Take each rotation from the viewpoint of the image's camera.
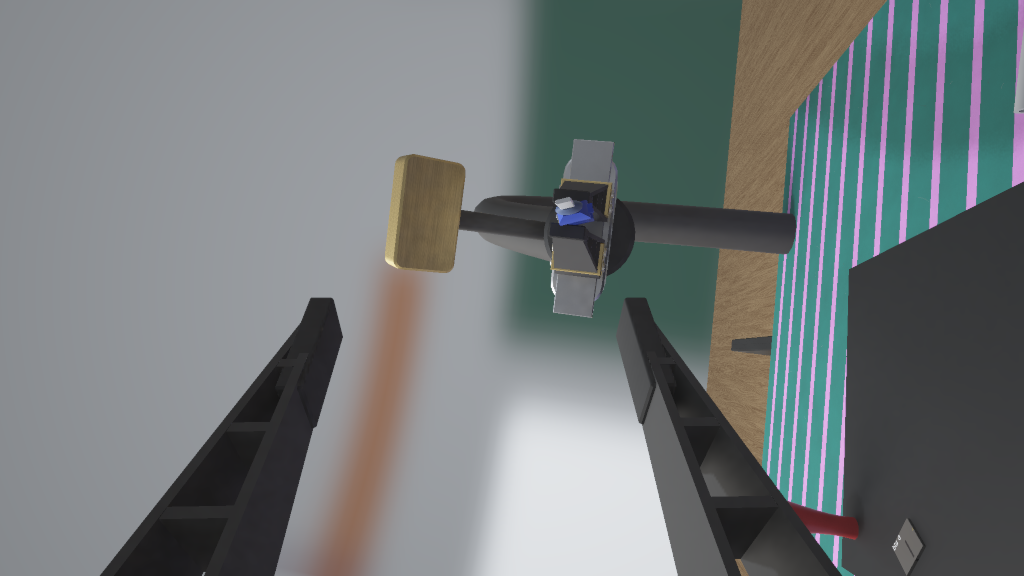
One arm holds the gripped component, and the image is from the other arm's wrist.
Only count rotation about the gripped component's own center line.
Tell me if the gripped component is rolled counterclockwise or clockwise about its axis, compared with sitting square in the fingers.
Counterclockwise
